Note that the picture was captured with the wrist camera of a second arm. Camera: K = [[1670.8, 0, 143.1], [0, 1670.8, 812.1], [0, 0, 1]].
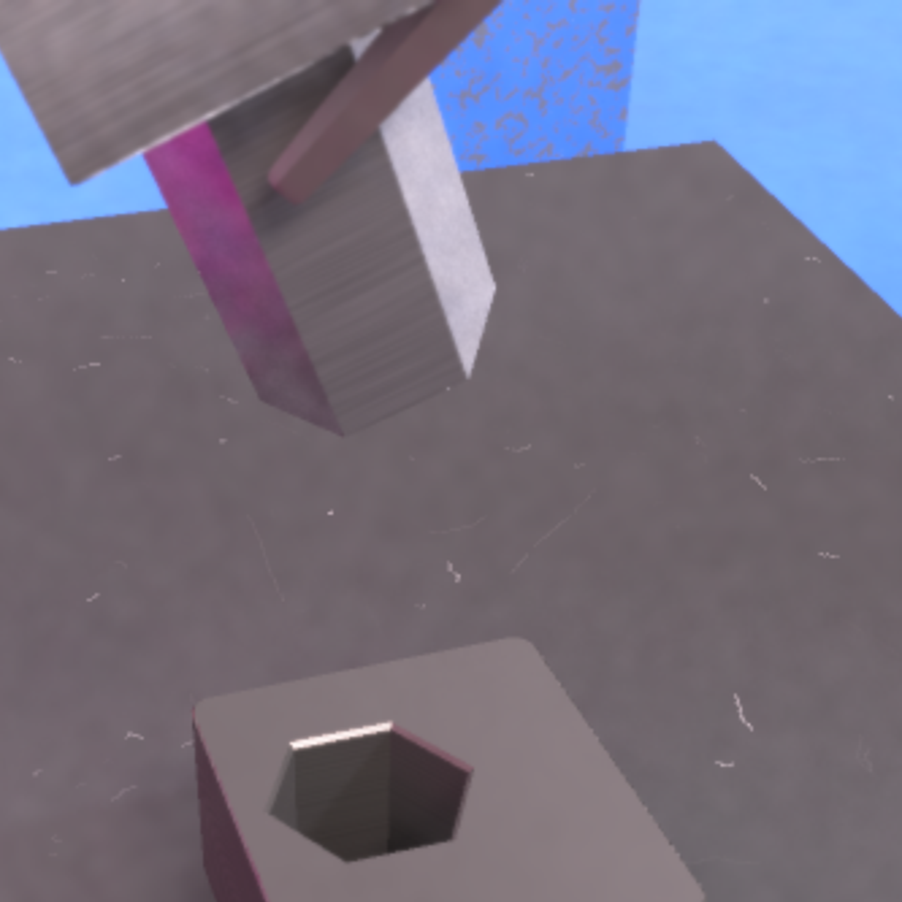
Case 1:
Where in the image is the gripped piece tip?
x=376, y=345
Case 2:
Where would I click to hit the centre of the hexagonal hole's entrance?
x=369, y=789
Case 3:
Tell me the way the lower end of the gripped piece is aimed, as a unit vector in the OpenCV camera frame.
[0.40, 0.55, 0.73]
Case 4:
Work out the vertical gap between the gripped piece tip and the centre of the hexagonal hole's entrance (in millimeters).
96 mm
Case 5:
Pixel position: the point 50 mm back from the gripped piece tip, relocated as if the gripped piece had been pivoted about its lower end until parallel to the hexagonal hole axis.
x=380, y=20
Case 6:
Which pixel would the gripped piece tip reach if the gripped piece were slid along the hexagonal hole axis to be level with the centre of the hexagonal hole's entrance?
x=370, y=789
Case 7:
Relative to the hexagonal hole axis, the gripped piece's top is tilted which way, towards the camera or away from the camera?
towards
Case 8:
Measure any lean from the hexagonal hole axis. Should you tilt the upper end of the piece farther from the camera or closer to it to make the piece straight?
farther
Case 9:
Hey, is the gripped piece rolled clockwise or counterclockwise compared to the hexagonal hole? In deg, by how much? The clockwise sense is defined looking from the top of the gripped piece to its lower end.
clockwise, 4°
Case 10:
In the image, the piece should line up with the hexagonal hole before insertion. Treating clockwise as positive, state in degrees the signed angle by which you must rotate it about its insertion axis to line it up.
-4°
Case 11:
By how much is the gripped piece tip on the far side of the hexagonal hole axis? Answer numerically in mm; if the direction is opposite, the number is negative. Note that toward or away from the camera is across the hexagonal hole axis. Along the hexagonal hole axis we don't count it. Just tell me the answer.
0
